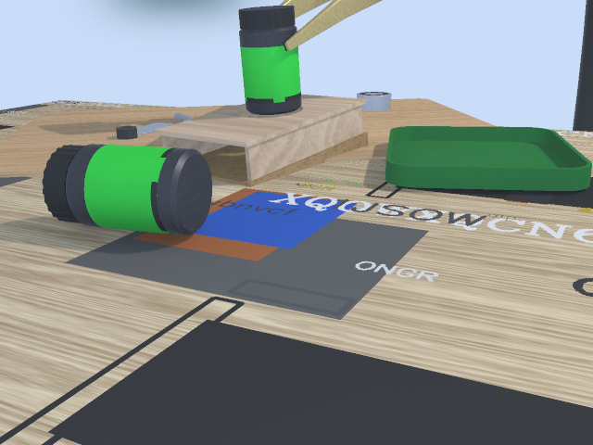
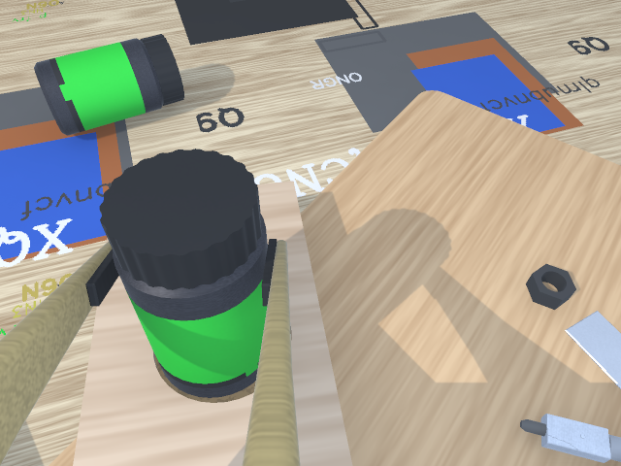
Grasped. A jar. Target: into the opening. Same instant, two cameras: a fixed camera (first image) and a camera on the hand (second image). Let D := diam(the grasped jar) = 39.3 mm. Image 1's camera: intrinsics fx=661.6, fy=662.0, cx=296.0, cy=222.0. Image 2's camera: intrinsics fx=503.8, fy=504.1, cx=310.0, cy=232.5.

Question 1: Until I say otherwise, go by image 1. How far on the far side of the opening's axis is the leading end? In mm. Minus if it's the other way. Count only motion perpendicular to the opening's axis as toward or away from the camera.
1.5
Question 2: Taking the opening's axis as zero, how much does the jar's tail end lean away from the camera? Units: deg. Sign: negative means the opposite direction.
0
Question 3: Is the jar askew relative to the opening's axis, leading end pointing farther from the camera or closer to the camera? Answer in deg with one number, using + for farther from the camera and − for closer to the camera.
0
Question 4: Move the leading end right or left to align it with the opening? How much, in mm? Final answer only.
3.2 mm left
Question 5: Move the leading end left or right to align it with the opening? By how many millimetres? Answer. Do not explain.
3.2 mm left
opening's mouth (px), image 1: [269, 110]
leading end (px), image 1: [274, 109]
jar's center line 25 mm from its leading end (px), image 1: [271, 73]
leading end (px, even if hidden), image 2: [218, 345]
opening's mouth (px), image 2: [223, 336]
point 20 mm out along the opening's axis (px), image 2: [215, 303]
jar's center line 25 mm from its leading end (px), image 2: [207, 302]
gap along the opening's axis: 0.3 mm
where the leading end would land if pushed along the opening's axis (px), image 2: [219, 345]
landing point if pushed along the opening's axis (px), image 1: [274, 109]
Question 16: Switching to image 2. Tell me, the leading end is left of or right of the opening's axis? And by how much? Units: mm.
2.0 mm left
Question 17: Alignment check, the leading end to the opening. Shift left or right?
right
